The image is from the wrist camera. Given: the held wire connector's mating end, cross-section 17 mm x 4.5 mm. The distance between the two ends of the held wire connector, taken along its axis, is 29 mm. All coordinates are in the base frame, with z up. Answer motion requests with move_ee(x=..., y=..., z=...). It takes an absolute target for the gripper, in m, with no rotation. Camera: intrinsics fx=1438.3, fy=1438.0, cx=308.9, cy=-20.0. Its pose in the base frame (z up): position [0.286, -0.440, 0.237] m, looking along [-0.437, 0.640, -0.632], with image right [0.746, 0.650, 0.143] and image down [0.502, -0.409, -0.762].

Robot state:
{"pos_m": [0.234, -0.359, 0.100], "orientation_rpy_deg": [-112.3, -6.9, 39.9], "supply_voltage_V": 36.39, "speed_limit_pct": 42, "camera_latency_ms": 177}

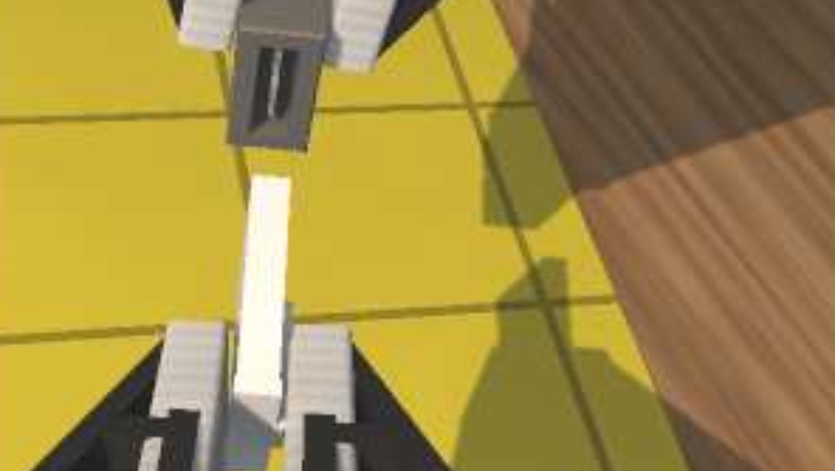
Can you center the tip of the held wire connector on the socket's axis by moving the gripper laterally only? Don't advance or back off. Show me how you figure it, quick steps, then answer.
Now at [0.234, -0.359, 0.100]
Move by [0.000, -0.001, 0.005]
x: 0.234 + 0.000 = 0.234
y: -0.359 - 0.001 = -0.360
z: 0.100 + 0.005 = 0.105
Final answer: move_ee(x=0.234, y=-0.360, z=0.105)
